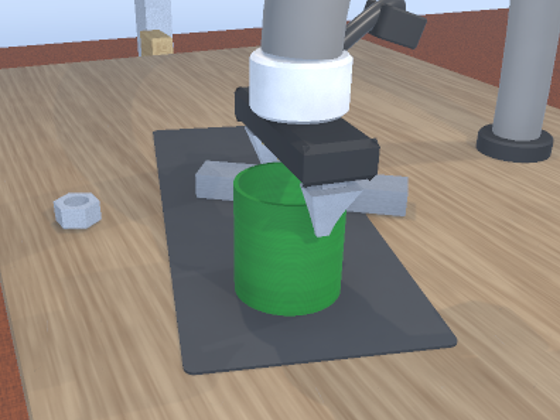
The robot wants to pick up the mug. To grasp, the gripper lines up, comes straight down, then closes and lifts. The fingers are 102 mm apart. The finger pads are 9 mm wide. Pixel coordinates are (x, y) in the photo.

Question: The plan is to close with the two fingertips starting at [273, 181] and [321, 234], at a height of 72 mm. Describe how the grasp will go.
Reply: It's held firmly, and lifts cleanly.
